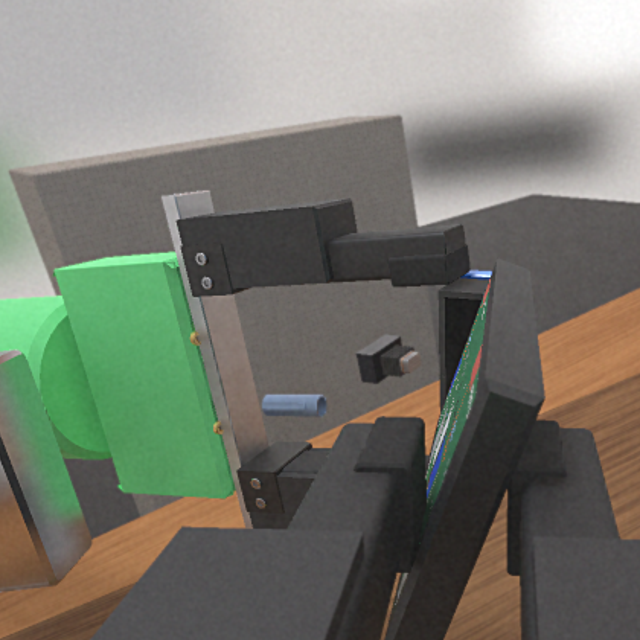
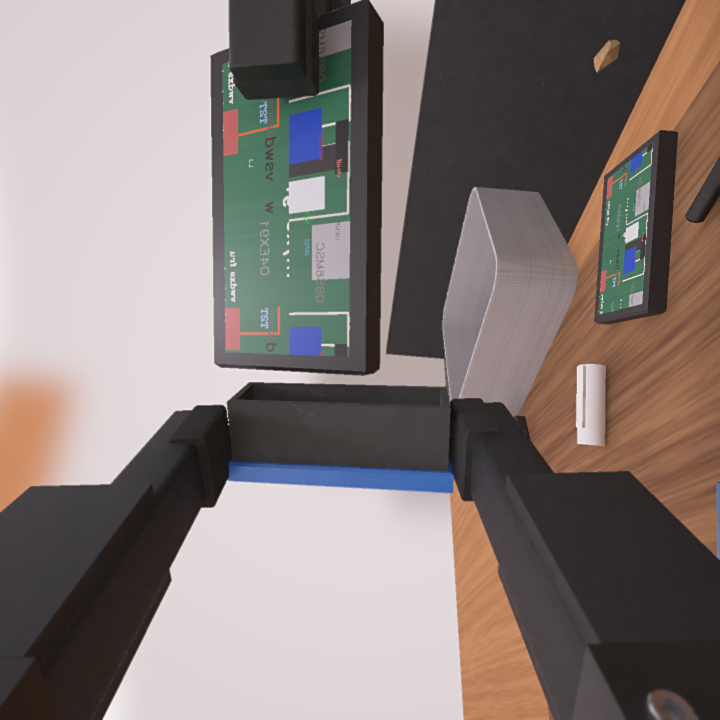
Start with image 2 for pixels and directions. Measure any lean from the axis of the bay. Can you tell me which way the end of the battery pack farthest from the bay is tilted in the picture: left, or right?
Right
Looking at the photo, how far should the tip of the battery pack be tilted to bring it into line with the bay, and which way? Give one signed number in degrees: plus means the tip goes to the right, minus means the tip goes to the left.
3°
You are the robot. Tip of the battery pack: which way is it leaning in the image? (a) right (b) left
b
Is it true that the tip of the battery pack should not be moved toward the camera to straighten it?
Yes
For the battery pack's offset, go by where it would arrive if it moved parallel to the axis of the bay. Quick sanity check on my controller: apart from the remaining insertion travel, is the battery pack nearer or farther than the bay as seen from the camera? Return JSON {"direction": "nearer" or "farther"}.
{"direction": "farther"}
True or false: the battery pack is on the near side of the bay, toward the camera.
False
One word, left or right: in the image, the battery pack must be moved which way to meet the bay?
right
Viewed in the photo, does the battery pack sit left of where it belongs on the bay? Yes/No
Yes
